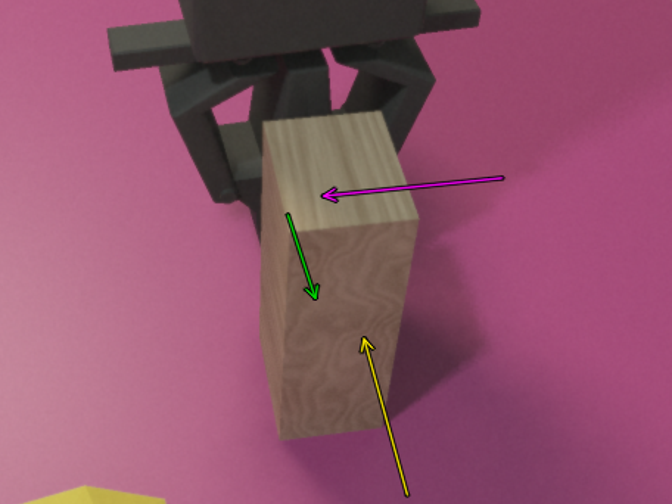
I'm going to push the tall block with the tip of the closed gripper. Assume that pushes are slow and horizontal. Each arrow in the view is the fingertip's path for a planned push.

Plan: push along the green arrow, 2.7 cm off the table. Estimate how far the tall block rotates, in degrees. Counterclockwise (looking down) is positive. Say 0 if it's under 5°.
0
